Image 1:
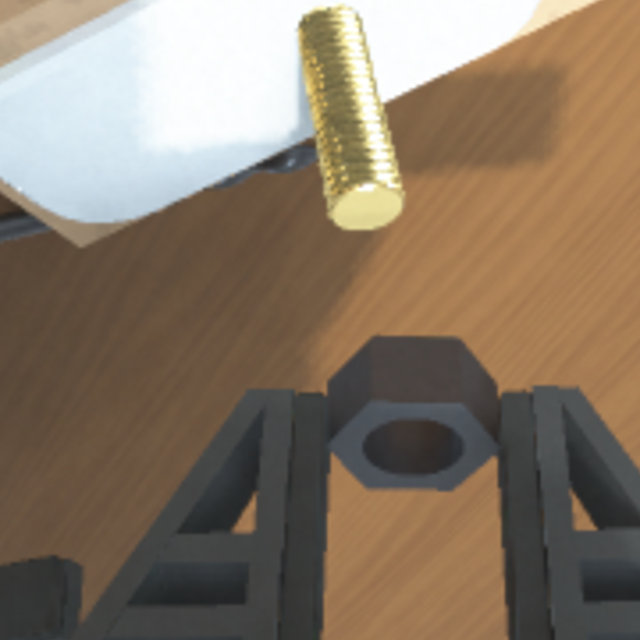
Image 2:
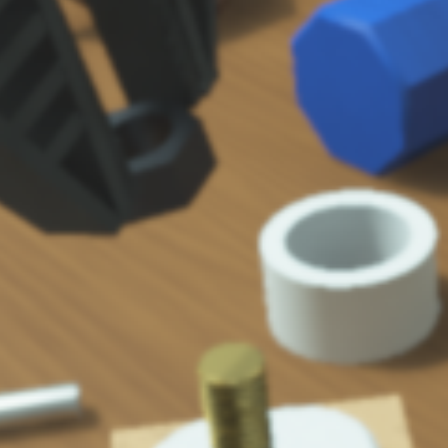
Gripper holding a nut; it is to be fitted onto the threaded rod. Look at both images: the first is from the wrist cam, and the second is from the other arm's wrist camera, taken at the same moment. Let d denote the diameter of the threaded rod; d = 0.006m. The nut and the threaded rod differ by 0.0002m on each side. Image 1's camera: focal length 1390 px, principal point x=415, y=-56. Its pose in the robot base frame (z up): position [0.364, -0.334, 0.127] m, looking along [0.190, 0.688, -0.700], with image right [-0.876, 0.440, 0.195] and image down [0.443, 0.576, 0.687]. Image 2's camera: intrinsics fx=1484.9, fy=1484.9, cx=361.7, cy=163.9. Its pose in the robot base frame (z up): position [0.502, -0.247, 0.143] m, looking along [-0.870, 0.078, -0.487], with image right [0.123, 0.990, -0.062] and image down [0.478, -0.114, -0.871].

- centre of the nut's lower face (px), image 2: x=155, y=185
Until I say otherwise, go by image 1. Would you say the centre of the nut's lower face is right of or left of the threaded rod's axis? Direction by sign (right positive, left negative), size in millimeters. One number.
1
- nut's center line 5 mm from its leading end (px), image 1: x=413, y=446
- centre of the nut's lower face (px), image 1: x=412, y=378
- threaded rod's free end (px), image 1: x=367, y=209
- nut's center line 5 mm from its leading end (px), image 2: x=136, y=137
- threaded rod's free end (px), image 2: x=231, y=361
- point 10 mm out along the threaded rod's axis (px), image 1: x=391, y=324
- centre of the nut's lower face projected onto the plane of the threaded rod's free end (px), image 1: x=368, y=170
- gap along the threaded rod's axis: 17 mm
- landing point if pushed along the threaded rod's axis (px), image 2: x=180, y=351
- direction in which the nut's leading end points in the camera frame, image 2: [0.24, 0.77, 0.59]
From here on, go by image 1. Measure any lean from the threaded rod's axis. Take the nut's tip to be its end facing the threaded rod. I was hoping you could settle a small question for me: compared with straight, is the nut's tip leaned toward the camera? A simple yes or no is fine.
No
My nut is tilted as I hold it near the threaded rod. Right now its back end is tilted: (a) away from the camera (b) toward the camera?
b
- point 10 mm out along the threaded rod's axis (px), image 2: x=218, y=265
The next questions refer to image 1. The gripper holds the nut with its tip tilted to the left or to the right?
The tip is tilted to the right.
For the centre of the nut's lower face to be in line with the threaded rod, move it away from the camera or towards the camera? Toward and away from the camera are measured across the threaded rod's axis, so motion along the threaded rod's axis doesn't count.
away
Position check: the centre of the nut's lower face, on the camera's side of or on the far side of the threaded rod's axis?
camera's side
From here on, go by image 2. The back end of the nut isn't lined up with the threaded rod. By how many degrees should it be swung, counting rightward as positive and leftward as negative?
+11°
